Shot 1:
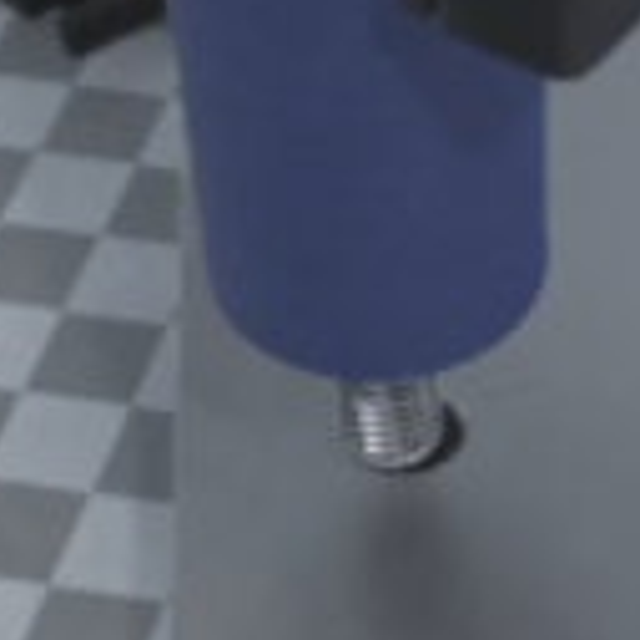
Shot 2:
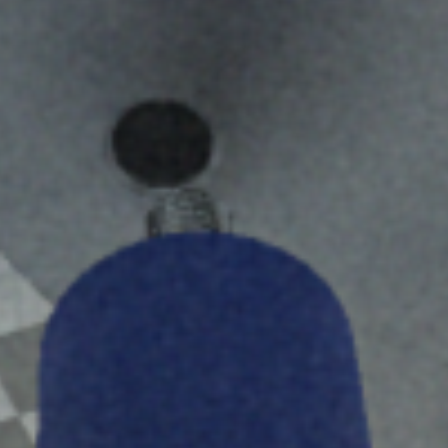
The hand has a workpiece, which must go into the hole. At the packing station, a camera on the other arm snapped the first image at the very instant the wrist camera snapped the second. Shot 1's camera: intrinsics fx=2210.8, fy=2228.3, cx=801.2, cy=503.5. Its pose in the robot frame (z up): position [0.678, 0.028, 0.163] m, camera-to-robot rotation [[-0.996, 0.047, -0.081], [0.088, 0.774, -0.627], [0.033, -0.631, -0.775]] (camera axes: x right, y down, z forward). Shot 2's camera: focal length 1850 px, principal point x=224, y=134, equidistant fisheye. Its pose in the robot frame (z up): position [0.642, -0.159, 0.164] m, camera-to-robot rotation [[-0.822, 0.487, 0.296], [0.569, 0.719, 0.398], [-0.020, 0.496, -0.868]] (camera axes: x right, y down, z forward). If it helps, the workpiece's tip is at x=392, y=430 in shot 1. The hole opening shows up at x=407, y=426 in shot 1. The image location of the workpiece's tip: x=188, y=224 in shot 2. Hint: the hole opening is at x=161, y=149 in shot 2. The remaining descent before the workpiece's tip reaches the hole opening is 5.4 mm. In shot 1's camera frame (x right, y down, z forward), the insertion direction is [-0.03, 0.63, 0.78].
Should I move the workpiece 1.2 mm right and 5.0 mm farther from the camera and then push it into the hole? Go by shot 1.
No. Swing the workpiece's back end 3° left and 2° farther from the camera, pivoting on its tip. Then make that move, and slide it straight in.
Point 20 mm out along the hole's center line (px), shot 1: x=379, y=254
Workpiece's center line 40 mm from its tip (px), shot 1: x=363, y=46
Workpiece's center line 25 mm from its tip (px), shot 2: x=199, y=399
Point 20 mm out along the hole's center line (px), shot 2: x=149, y=275
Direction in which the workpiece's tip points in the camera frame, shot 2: [-0.05, -0.49, 0.87]
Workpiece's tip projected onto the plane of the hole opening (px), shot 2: x=190, y=192
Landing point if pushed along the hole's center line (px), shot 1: x=399, y=473
